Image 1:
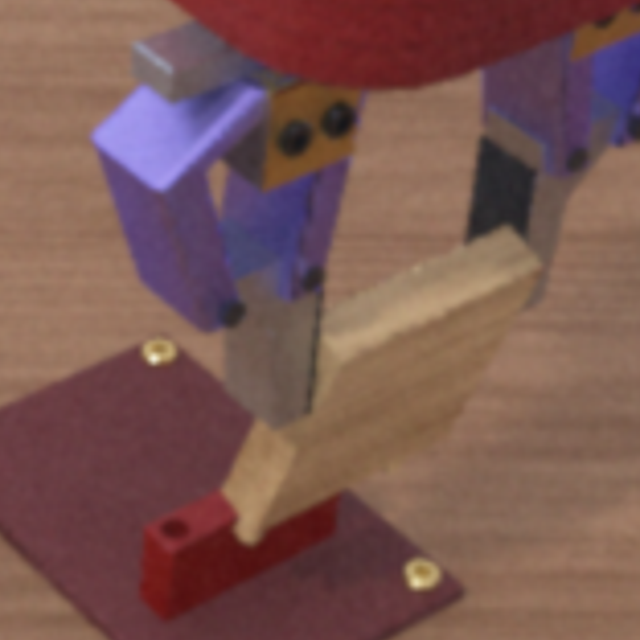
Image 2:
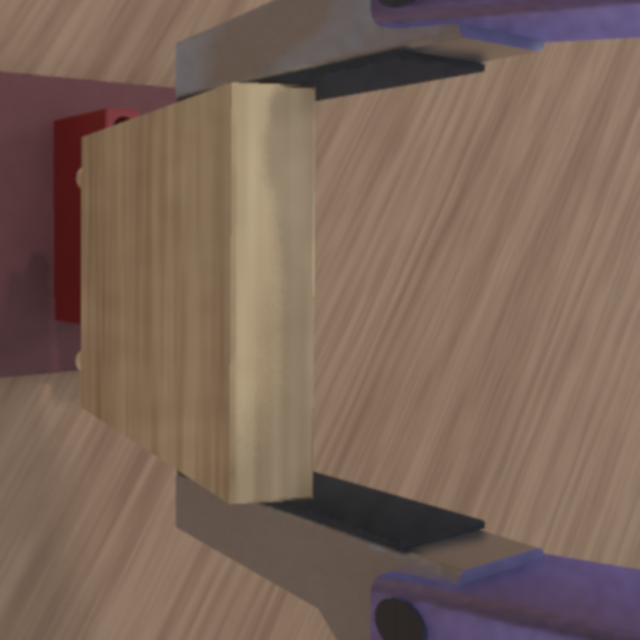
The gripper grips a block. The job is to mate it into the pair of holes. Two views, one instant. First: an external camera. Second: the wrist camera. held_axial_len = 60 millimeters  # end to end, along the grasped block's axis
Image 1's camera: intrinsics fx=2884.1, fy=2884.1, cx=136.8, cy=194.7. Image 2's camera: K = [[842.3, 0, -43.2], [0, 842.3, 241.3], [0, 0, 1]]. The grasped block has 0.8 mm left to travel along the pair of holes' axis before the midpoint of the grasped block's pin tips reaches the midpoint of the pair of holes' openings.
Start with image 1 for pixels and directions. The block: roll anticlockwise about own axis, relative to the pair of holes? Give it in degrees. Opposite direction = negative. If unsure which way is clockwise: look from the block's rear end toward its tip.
-1
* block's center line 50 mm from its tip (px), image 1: (409, 326)
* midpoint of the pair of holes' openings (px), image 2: (124, 218)

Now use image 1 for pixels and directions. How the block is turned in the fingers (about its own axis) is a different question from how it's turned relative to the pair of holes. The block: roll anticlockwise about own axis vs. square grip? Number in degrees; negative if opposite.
0
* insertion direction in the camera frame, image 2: [-0.45, 0.00, 0.89]
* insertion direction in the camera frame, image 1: [-0.06, 0.80, 0.59]

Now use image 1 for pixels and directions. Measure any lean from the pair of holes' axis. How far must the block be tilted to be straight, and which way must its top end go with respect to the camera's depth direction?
12 degrees, top end away from the camera

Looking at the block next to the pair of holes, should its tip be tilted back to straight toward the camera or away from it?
Its tip should be tilted back toward the camera.
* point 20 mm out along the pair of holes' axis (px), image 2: (205, 215)
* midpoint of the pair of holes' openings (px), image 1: (246, 493)
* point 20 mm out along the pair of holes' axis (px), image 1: (255, 404)

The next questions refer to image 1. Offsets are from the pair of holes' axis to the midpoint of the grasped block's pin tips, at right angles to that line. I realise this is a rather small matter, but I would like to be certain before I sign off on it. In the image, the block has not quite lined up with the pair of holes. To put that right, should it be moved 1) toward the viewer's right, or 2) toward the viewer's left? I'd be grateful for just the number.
2

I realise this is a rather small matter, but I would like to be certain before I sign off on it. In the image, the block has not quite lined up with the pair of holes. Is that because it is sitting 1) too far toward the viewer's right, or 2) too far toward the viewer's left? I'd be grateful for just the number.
1
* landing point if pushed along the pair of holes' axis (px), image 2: (85, 269)
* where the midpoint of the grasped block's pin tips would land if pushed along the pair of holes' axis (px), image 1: (317, 501)
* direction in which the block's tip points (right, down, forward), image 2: [-0.17, -0.01, 0.99]

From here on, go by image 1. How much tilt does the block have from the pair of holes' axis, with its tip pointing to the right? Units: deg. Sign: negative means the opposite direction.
-12

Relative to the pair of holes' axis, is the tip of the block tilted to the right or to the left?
left
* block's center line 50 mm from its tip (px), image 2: (228, 287)
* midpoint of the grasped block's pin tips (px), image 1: (318, 498)
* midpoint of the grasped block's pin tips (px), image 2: (87, 269)

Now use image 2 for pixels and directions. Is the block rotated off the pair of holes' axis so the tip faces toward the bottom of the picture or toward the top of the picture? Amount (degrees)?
up, 1 deg

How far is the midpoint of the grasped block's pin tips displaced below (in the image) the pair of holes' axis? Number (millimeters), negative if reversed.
8.9

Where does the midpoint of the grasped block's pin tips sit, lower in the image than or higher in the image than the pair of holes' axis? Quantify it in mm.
lower, 8.9 mm
